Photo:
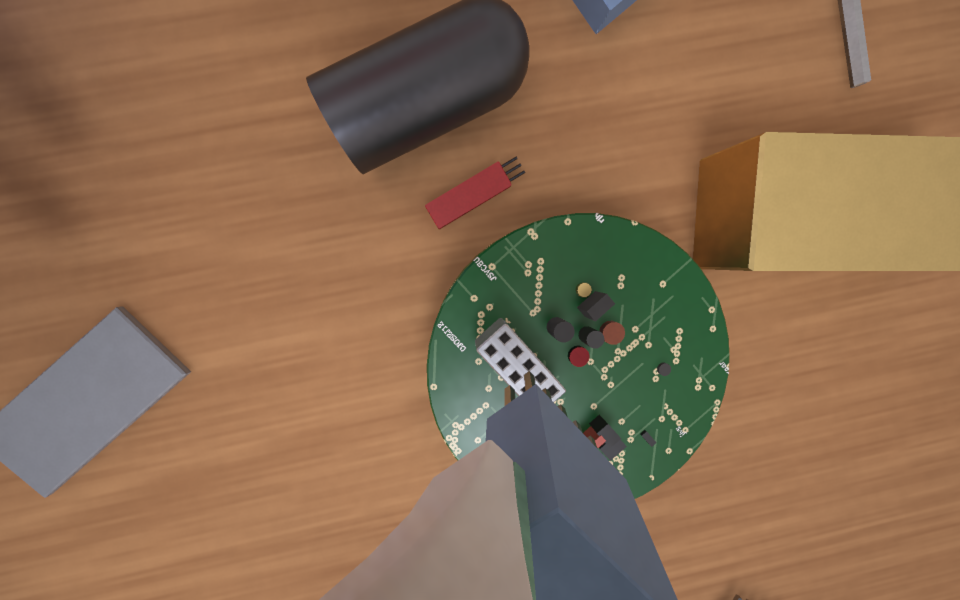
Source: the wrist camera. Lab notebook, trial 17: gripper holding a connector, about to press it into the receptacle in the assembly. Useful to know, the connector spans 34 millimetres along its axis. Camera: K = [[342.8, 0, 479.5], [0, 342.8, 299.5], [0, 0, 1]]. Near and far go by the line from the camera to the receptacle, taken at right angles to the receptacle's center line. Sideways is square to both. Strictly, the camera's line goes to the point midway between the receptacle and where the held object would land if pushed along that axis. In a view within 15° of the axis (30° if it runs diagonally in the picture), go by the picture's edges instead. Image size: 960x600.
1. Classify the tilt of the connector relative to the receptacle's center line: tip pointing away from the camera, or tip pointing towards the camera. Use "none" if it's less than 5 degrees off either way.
Towards
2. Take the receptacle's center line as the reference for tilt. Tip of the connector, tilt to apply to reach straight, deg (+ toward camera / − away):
-7°
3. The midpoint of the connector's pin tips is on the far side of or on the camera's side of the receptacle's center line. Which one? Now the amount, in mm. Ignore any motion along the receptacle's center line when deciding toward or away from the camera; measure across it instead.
Far side, 2.4 mm
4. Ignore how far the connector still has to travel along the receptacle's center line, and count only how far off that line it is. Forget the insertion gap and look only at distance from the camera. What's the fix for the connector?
Move it toward the camera.
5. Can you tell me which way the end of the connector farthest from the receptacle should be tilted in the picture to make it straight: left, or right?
Right
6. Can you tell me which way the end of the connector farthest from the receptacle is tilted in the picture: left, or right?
Left
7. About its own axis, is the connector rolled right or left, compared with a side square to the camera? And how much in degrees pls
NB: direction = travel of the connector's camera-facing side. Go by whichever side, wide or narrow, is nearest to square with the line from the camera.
Left, 28 degrees
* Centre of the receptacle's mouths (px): (522, 371)
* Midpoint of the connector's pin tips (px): (550, 414)
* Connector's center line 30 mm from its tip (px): (583, 565)
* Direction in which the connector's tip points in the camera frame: [0.06, -0.32, 0.95]
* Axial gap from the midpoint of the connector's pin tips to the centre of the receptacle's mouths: 23.1 mm
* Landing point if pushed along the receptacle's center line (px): (527, 377)
